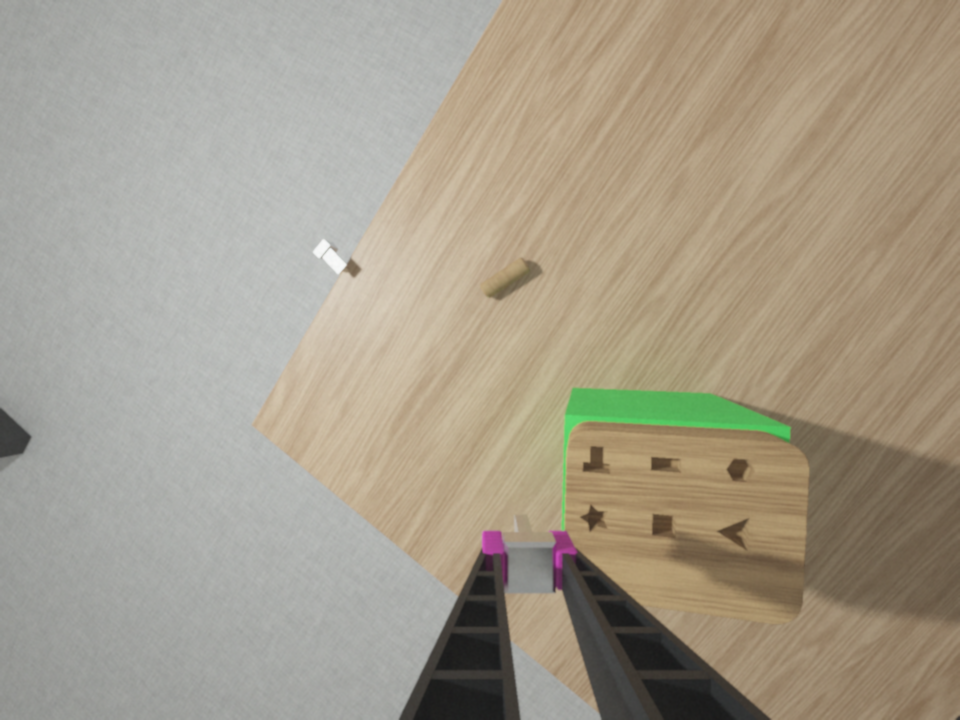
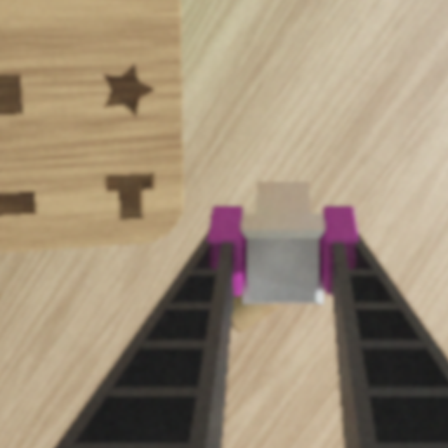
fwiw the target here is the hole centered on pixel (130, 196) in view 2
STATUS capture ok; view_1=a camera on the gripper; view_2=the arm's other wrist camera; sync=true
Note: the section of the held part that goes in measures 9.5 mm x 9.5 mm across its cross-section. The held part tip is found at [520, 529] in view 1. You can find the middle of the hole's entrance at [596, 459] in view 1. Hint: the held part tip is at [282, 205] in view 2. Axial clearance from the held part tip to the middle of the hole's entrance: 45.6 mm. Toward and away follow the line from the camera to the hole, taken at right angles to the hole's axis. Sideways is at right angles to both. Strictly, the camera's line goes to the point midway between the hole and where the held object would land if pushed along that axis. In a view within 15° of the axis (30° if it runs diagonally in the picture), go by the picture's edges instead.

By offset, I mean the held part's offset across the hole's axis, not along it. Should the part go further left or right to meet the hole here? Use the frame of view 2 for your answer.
left
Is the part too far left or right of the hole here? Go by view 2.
right
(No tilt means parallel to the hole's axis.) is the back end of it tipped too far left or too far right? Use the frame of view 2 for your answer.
left
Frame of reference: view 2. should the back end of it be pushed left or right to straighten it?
right
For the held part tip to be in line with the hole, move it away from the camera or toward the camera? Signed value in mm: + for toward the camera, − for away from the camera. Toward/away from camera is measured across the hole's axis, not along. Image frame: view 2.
-1.8
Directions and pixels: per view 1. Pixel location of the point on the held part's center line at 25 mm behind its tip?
[529, 564]
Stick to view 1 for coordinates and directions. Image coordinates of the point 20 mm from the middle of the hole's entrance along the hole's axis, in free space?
[598, 473]
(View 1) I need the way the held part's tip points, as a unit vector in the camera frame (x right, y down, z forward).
[0.00, 0.00, 1.00]
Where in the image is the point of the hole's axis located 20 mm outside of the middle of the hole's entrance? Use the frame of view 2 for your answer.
[140, 228]
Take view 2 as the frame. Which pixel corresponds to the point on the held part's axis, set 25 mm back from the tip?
[282, 263]
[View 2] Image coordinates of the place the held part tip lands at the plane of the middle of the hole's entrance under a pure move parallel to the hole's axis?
[236, 138]
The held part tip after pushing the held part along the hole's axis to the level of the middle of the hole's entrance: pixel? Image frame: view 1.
[536, 484]
